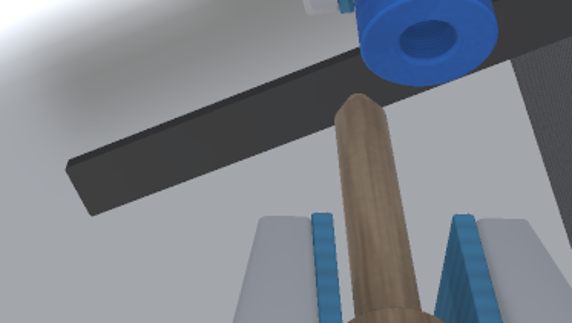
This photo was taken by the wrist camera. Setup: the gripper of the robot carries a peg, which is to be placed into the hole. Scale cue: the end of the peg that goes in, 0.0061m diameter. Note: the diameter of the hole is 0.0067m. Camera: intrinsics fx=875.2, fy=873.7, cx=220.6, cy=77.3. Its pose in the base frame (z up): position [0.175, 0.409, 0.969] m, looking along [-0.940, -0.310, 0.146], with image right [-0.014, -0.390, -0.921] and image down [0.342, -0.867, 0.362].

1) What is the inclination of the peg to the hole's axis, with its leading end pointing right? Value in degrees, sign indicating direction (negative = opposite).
-2
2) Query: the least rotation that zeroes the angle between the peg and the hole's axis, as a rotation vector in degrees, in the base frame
[1, -4, -11]
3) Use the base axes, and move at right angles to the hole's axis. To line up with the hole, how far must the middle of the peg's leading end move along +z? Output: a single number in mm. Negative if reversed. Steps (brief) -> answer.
Move right ≈ 9.3 mm, along [0.11, -0.19, -0.98]
Move farther from the camera ≈ -3.5 mm, along [-0.46, -0.88, 0.12]
z: 9.3 × -0.98 + -3.5 × 0.12 = -9.5 mm
Answer: -9.5
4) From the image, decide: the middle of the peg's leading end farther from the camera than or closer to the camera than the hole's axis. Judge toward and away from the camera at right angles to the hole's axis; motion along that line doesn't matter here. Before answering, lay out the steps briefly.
Leading end at [357, 101], hole at [428, 43]
Gap along the axis ≈ 4.3 mm
Pushed straight in, it lands at [354, 74]
Its miss has a component of 19.1 px farther from the camera
Scale that way ≈ 5.5 px/mm
Offset = 19.1 / 5.5 = 3.5 mm
Answer: farther
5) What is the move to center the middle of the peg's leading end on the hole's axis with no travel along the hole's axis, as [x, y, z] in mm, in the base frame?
[2.7, 1.3, -9.5]
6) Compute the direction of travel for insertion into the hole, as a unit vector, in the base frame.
[-0.88, 0.44, -0.19]
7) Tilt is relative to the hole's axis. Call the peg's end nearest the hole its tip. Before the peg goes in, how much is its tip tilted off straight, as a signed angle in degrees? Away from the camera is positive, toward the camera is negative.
+12°
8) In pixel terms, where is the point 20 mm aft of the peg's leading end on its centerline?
[375, 222]
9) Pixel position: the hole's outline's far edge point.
[430, 62]
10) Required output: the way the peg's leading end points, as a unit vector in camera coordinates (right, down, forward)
[0.04, -0.60, 0.80]
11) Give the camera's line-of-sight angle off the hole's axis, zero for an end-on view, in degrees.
48
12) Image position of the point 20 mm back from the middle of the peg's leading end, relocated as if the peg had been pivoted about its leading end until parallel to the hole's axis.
[374, 246]
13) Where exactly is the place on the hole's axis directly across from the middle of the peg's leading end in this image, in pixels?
[434, 70]
